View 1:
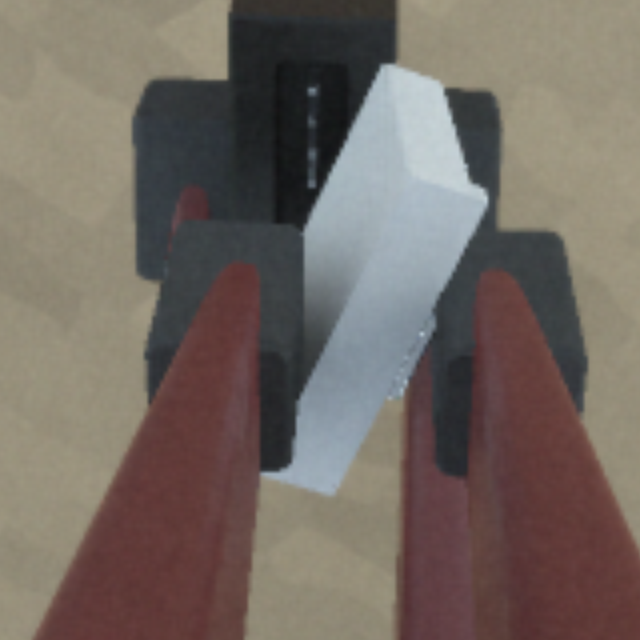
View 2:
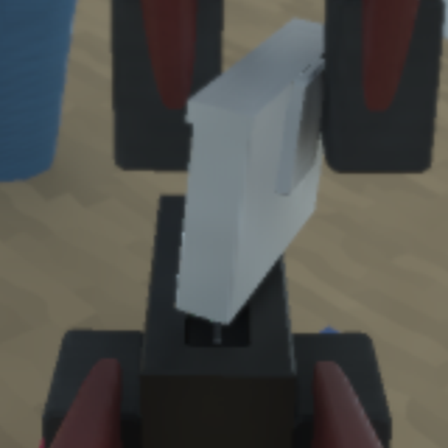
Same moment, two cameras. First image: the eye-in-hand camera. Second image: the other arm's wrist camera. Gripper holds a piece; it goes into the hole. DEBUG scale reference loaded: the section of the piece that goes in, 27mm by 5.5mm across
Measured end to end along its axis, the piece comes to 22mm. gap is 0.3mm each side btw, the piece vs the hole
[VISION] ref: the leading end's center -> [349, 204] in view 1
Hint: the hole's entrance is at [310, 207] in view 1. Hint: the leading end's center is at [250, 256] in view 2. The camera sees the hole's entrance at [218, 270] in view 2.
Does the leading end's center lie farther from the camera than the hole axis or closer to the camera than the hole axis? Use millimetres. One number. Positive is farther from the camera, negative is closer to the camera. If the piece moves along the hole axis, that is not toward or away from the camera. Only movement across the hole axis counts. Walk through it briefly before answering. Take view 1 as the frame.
View 1: leading end at [349, 204], hole at [310, 207]
View 2: leading end at [250, 256], hole at [218, 270]
Let g be the gap along the axis, d the offset away from view 1's camera, and s the offset to the right in view 1
s ≈ 3.3 mm
In view 1 it looks -0.6 mm out along the axis: 0.49 g + 0.87 d - 0.02 s = -0.6
In view 2 it looks 1.5 mm out along the axis: 0.86 g - 0.51 d - 0.03 s = 1.5
Solving: g = 1.1 mm, d = -1.2 mm
Answer: -1.2
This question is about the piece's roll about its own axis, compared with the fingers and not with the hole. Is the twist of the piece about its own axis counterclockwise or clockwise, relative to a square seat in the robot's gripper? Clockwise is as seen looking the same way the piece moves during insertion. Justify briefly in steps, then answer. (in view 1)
Across its leading end, its midline runs from [319, 194] to [379, 214]
Square in the fingers, that would run from [317, 204] to [381, 203]
So it's rolled about 22° clockwise
Answer: Clockwise
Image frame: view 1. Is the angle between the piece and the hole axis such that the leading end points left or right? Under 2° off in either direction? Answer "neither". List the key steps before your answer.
Leading end at [349, 204]
20 mm back along its center line: [367, 334]
If it were straight, that would be at [343, 333]
The difference has a component of 25.0 px right
At about 13.55 px/mm, that's 25.0 / 13.55 = 1.8 mm
Its back end leans asin(1.8 / 20) = 5° that way, so its leading end points left
Answer: Left
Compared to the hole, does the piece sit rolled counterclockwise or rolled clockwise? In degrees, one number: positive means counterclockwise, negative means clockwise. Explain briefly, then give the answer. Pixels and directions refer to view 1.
Across its leading end, its midline runs from [319, 194] to [379, 214]
Matched to the hole, that would run from [317, 204] to [381, 203]
So it's rolled about 22° clockwise
Answer: -22
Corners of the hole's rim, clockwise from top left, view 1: [275, 60], [349, 63], [344, 341], [275, 338]
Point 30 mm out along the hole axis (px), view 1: [290, 414]
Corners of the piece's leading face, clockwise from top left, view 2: [269, 198], [315, 210], [227, 327], [173, 310]
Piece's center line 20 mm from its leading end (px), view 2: [274, 76]
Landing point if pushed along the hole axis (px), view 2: [250, 265]
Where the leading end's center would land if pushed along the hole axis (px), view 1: [349, 197]
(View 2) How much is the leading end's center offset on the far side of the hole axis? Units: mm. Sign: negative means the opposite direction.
+1.2
